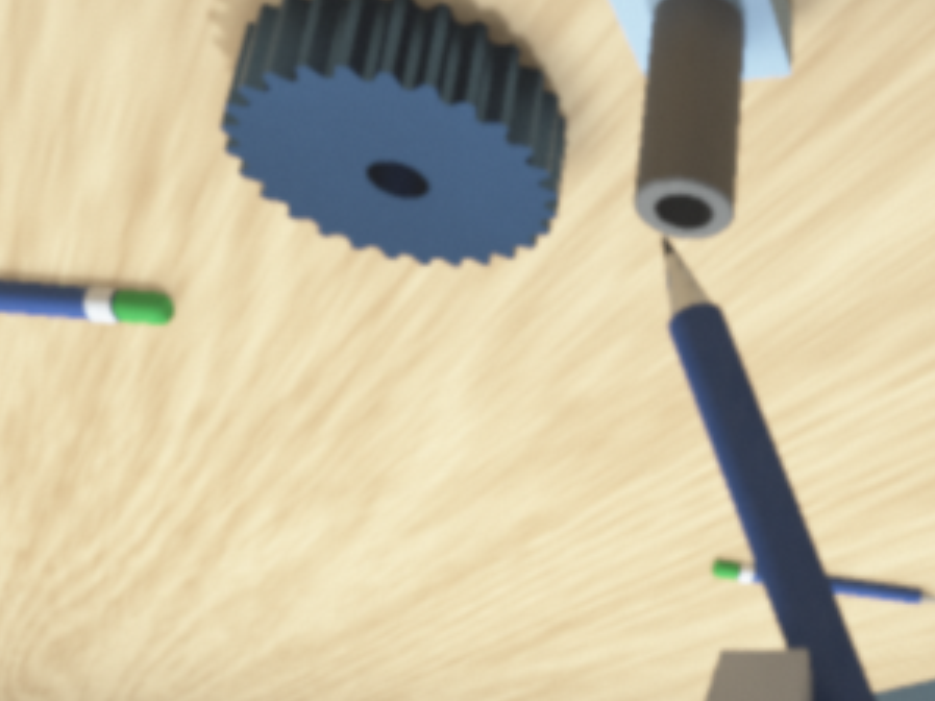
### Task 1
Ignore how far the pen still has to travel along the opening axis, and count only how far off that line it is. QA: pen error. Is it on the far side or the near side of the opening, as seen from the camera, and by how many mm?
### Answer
Near side, 3 mm

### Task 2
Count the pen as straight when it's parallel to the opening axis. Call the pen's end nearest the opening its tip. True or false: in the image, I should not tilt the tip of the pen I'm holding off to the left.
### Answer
True

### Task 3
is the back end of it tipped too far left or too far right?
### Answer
right

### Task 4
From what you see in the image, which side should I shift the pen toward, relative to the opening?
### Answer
The right

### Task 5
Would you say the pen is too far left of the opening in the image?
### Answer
Yes

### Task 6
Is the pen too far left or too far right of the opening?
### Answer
left
